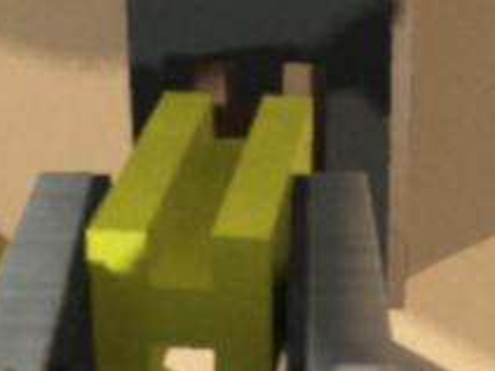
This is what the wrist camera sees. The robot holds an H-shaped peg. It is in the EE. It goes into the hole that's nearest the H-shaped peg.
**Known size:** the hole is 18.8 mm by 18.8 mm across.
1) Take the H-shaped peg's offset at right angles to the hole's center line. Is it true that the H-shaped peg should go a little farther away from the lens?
Yes
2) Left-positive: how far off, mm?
1 mm
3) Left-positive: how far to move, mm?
-1 mm
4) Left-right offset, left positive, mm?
1 mm
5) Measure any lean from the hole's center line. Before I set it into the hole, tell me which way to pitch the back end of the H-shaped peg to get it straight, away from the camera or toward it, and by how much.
Away from the camera by 2°
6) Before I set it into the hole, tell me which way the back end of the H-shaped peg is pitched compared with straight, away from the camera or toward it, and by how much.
Toward the camera by 2°
